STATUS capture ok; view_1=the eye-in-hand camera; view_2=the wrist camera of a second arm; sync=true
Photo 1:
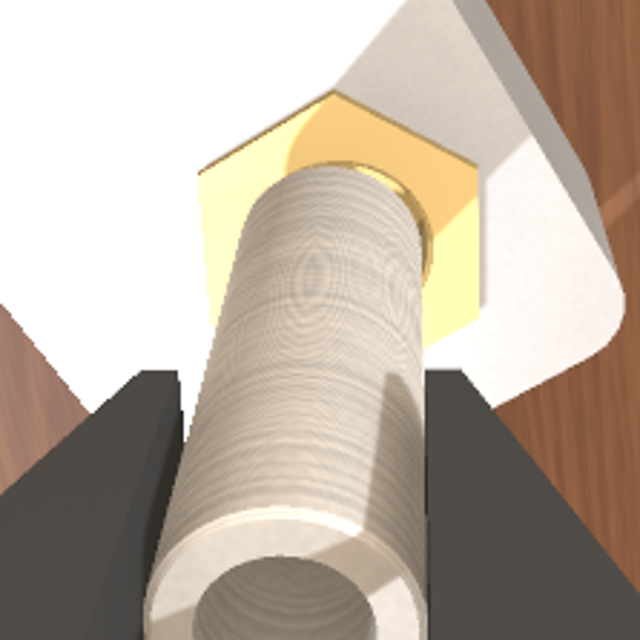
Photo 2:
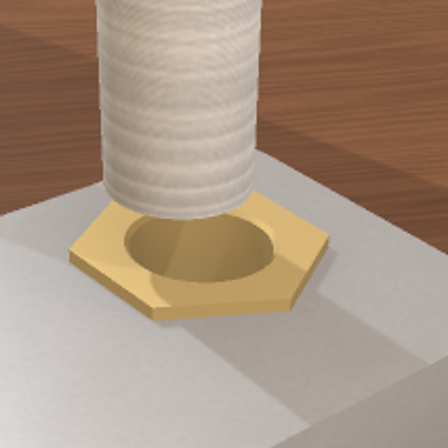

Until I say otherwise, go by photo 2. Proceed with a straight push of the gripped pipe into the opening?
No. Move the gripped pipe 2.9 mm right and 1.1 mm away from the camera. Then slide it straight in.
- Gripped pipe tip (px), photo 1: (330, 253)
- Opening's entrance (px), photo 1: (340, 249)
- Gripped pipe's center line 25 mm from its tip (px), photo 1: (316, 368)
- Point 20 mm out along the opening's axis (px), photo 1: (332, 332)
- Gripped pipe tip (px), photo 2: (178, 182)
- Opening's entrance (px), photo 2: (201, 241)
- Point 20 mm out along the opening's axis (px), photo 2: (204, 84)
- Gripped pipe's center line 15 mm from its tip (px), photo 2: (178, 57)
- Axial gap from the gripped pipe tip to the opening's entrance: 8.4 mm
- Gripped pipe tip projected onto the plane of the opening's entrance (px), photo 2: (178, 245)
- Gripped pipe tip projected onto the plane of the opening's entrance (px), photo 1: (334, 222)

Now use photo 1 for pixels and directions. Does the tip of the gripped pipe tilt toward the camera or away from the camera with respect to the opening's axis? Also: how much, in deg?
0 degrees

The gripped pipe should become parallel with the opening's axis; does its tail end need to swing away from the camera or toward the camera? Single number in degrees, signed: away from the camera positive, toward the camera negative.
0

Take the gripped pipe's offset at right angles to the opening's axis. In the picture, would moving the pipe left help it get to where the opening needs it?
No

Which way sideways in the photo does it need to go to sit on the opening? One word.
right
